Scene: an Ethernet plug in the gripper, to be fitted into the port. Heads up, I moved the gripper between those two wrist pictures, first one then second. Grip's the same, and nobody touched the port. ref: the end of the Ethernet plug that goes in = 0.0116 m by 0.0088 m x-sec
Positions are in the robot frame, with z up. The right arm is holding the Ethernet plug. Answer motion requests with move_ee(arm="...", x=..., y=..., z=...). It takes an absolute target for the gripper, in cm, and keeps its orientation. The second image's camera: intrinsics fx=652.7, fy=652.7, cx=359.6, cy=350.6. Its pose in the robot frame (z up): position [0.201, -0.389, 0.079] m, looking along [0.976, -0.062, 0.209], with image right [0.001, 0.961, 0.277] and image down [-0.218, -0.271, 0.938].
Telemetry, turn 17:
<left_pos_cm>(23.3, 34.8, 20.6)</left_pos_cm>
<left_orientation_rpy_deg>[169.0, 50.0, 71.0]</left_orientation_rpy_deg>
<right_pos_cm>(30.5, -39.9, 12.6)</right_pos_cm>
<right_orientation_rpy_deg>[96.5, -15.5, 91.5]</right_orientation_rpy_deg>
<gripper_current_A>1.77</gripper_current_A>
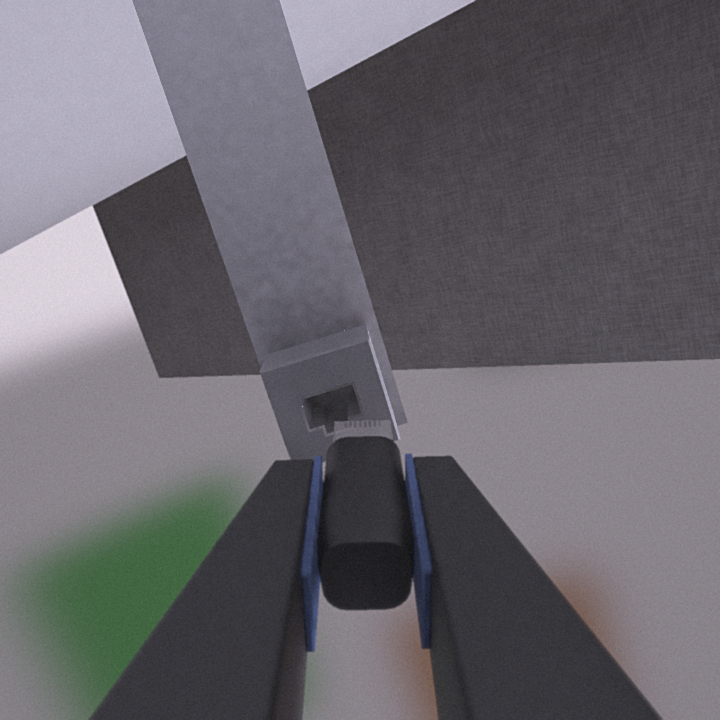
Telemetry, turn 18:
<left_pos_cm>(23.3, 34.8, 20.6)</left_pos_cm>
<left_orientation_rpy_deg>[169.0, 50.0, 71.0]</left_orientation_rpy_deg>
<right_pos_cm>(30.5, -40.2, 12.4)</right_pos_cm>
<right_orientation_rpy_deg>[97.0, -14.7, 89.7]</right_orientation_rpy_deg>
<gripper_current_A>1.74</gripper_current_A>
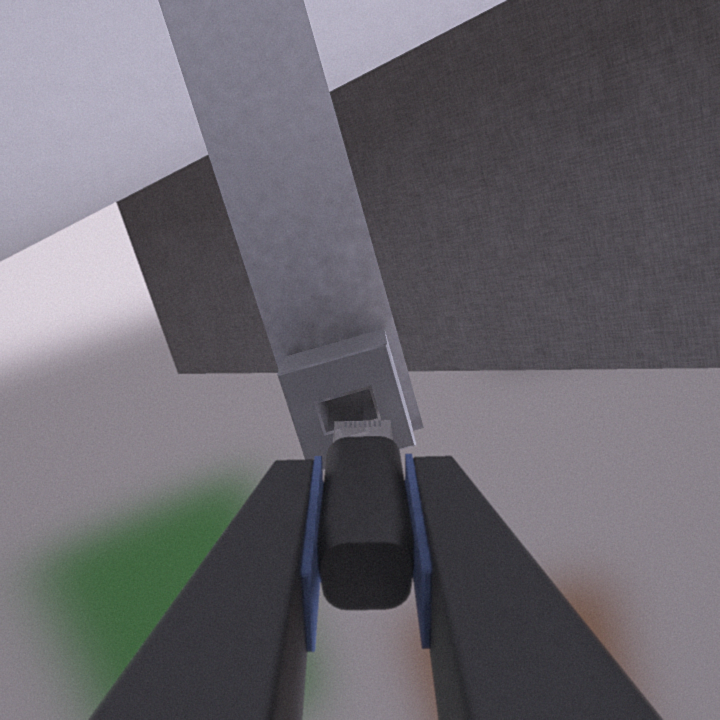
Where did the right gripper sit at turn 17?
(30.5, -39.9, 12.6)

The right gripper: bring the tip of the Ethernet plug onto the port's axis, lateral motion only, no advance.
move_ee(arm="right", x=30.5, y=-40.5, z=12.1)

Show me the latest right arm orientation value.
[97.0, -14.7, 89.7]
